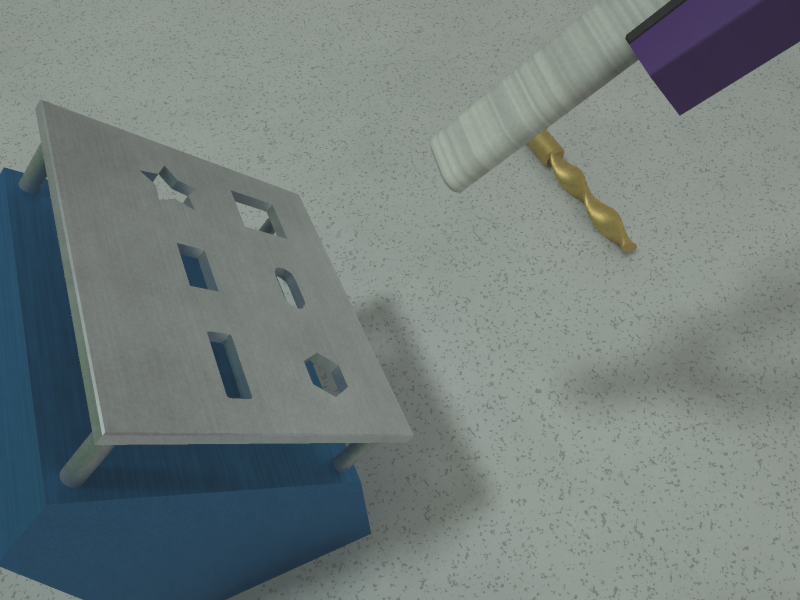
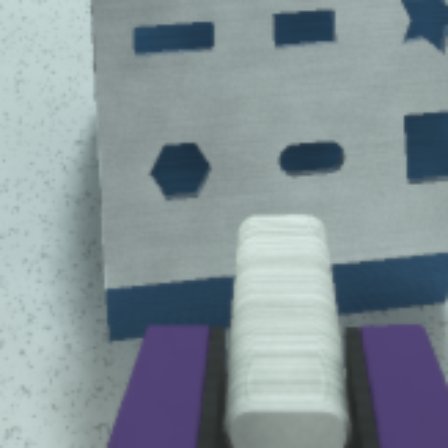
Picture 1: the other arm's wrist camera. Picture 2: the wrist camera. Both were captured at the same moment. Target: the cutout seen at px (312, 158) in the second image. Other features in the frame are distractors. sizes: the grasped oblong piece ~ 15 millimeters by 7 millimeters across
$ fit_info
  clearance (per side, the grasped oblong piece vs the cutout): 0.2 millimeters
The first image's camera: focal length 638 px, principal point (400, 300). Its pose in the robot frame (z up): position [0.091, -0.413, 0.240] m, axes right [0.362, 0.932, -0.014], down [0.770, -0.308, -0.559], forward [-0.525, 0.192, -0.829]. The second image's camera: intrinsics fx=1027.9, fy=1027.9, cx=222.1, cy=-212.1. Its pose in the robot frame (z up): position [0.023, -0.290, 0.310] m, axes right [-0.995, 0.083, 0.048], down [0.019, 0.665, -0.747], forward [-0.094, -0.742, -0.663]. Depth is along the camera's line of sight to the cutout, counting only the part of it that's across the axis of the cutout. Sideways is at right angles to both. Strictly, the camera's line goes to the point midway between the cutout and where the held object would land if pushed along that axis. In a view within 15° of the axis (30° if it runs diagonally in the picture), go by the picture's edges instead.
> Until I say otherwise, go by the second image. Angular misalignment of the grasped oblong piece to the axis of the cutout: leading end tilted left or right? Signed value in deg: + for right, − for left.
9
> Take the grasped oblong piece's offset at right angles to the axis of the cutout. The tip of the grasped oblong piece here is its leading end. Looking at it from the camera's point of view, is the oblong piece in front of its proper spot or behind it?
front
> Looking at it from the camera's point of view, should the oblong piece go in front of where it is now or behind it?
behind
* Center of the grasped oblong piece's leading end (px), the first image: (443, 167)
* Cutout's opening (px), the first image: (289, 287)
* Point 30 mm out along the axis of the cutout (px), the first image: (355, 214)
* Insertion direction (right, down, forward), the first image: [-0.64, 0.63, 0.43]
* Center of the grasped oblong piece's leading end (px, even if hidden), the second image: (282, 234)
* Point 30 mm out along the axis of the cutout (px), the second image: (343, 205)
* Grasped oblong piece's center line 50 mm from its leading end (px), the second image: (287, 409)
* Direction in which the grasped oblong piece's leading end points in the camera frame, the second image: [0.05, 0.01, 1.00]
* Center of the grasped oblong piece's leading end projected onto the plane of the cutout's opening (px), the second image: (234, 134)
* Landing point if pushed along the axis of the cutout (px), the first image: (289, 332)
